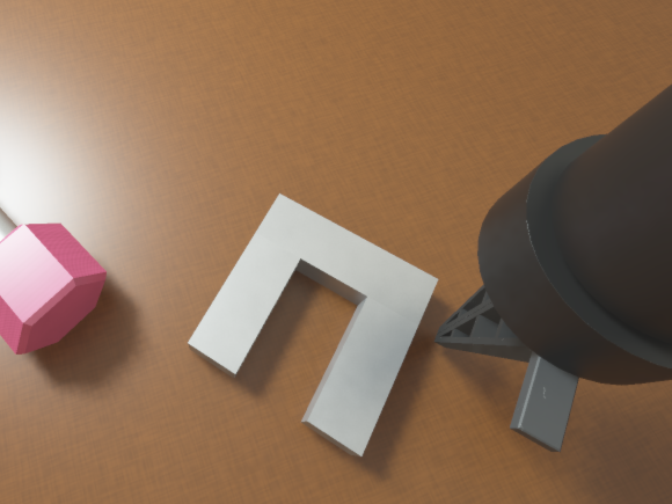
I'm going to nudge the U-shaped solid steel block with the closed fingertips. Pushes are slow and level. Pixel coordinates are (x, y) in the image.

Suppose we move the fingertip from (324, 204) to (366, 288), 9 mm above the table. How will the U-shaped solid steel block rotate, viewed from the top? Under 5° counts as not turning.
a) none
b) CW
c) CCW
b
